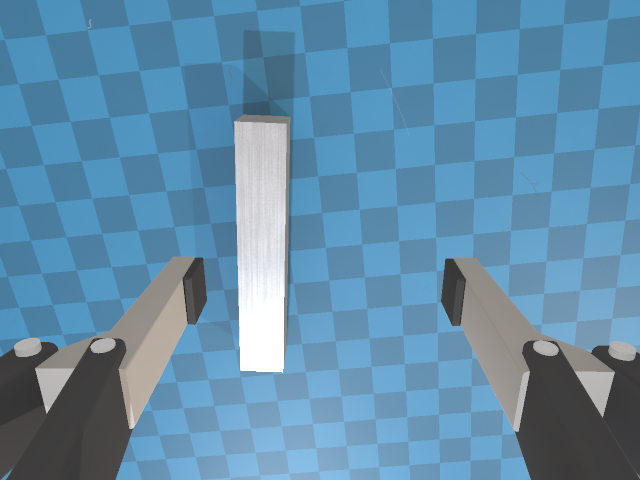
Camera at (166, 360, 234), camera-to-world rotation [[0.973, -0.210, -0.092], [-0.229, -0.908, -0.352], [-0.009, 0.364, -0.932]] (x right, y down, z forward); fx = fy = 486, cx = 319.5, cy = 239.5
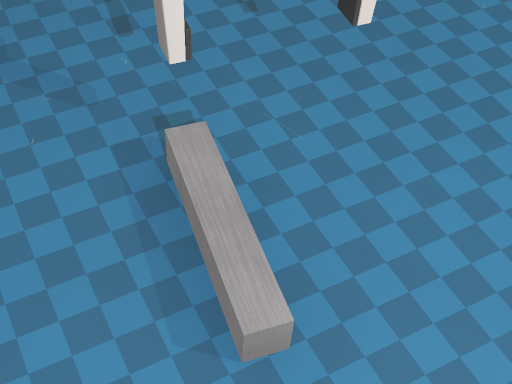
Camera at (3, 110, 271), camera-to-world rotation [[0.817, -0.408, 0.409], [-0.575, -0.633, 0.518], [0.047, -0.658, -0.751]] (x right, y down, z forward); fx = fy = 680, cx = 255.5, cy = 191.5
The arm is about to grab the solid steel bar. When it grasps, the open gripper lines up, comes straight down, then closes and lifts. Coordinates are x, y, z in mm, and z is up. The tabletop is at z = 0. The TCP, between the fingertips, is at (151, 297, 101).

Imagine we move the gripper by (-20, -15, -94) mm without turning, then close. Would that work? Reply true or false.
true

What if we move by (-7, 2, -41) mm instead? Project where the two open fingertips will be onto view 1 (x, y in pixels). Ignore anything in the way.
(211, 230) and (399, 231)

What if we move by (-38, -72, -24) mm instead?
(186, 427) and (362, 428)

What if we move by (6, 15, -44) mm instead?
(234, 189) and (426, 189)

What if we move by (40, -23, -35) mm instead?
(344, 269) and (534, 270)

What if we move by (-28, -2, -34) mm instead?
(157, 258) and (349, 259)

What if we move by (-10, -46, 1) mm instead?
(220, 406) and (434, 408)

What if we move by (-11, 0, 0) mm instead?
(170, 286) and (405, 287)
